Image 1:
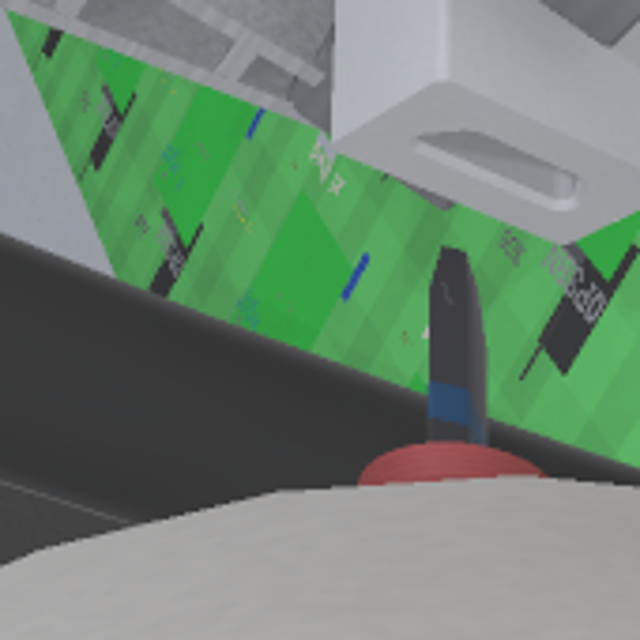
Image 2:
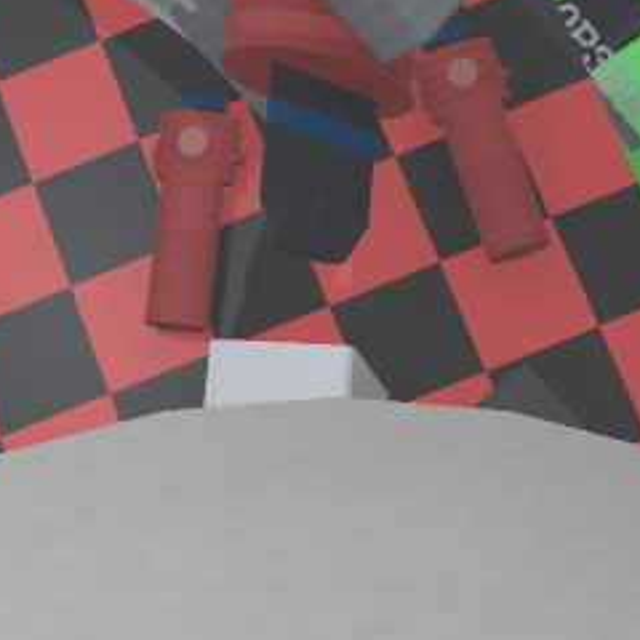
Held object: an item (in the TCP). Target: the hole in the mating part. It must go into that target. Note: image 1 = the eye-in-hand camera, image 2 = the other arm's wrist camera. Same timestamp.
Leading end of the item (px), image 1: (461, 271)
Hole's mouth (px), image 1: (507, 168)
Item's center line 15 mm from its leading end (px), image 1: (461, 438)
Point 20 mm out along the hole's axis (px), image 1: (507, 378)
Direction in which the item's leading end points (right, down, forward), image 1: [0.01, -0.91, 0.41]
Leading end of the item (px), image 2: (304, 255)
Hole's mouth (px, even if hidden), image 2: (304, 368)
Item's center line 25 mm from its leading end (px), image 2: (322, 46)
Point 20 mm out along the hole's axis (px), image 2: (319, 199)
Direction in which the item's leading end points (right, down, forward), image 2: [-0.09, 0.97, -0.23]
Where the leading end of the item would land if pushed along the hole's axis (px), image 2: (295, 359)
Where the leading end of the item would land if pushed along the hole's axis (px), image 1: (462, 148)
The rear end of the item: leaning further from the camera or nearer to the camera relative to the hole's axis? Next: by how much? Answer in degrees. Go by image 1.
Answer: 0.0°
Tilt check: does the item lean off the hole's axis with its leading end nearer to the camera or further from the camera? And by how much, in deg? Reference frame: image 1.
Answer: 0.0°
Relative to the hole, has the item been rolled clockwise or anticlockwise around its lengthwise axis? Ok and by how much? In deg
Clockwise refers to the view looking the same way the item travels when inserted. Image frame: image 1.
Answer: Clockwise, 40.2°
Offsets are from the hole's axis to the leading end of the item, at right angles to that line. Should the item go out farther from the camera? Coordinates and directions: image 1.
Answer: Yes
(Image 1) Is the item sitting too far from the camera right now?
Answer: No
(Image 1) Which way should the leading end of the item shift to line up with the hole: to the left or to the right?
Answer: Right
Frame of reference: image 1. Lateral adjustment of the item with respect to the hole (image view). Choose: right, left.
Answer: Right
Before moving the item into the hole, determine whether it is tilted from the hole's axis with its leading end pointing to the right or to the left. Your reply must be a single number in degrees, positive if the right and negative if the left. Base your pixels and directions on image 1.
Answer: -0.3
